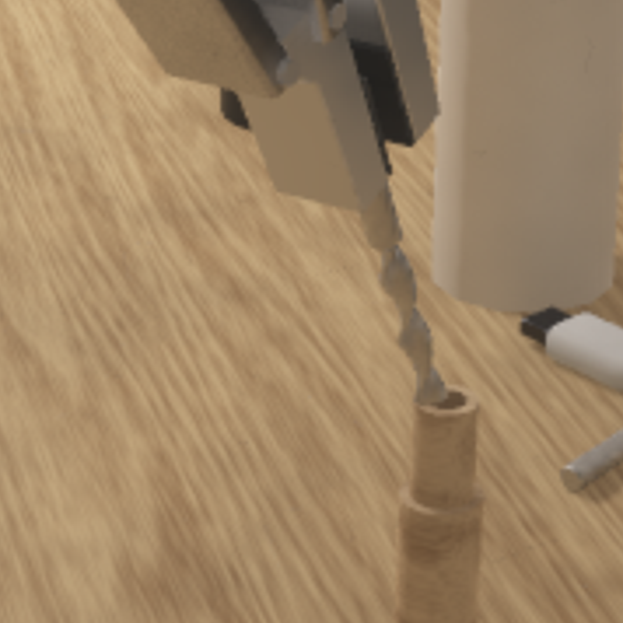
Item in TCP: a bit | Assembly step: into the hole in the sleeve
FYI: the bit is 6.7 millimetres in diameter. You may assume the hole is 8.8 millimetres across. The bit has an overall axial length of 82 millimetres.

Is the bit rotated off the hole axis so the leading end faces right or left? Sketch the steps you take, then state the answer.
Leading end at [431, 398]
50 mm back along its center line: [380, 220]
If it were straight, that would be at [442, 167]
The difference has a component of 58.2 px left
At about 5.27 px/mm, that's 58.2 / 5.27 = 11.0 mm
Its rear end leans asin(11.0 / 50) = 13° that way, so its leading end points right
Final answer: Right
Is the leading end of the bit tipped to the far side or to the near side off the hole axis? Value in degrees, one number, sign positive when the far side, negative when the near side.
20
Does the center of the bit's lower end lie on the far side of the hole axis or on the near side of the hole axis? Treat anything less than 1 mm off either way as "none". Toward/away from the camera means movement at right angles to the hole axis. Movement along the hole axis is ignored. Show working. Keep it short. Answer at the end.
Leading end at [431, 398], hole at [446, 399]
Gap along the axis ≈ 3.5 mm
Pushed straight in, it lands at [430, 414]
Its miss has a component of 15.2 px to the near side
Scale that way ≈ 2.33 px/mm
Offset = 15.2 / 2.33 = 6.5 mm
Final answer: Near side
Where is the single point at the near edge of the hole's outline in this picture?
[445, 409]
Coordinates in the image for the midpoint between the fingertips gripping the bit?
[358, 150]
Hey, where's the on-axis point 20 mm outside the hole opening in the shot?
[450, 310]
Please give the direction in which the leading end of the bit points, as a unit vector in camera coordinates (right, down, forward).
[0.12, 0.78, 0.62]
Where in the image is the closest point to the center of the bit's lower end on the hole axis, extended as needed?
[447, 384]
